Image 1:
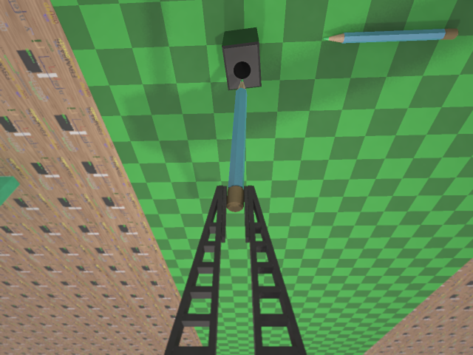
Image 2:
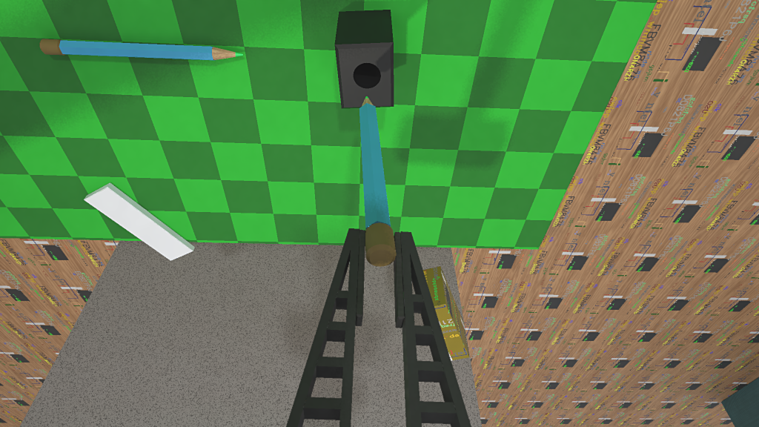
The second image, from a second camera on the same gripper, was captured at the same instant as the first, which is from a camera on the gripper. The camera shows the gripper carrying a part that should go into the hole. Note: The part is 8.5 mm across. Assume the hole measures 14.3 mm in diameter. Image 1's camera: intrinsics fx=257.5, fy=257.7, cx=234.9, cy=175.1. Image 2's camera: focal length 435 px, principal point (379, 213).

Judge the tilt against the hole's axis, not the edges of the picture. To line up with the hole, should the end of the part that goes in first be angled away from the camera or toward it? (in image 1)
away

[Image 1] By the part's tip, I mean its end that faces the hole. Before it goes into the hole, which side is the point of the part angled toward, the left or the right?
It's angled toward the right.

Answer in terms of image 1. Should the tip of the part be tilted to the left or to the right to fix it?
The tip should be tilted to the left.

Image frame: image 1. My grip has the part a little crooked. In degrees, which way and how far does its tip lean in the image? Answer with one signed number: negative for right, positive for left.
-2°
